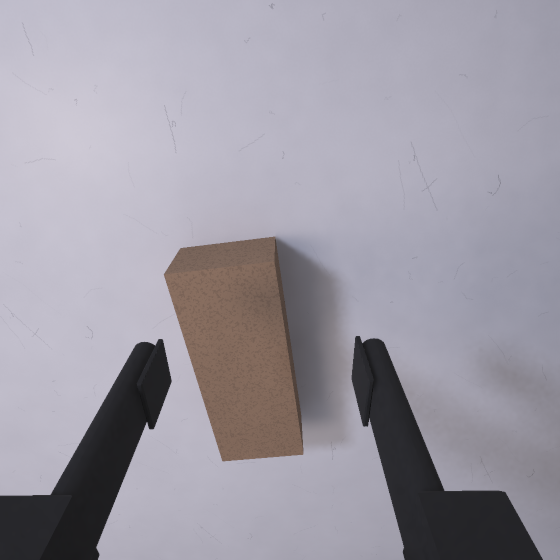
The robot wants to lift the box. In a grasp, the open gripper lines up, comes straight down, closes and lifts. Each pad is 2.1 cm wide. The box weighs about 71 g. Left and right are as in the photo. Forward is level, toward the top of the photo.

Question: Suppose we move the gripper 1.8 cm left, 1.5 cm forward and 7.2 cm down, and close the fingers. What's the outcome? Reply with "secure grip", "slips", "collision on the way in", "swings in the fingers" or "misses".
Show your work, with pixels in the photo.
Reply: Open fingertips: (168, 253) and (300, 250)
Their height above the table: 1.3 cm
Way in: clear.
The fingers overlap it by 2.1 cm from their tips.
Width at the pads: 5.6 cm
Once gripped, the pads press on it head-on.
Weight: about 71 g
Center of mass: (246, 358), 7.0 cm horizontally from the middle of where it's gripped
The pads can hold that.
Answer: secure grip

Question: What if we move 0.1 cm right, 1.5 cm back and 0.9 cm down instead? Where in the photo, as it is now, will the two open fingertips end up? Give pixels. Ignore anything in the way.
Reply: (181, 372) and (349, 370)

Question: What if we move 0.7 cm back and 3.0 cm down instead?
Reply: (187, 330) and (340, 328)
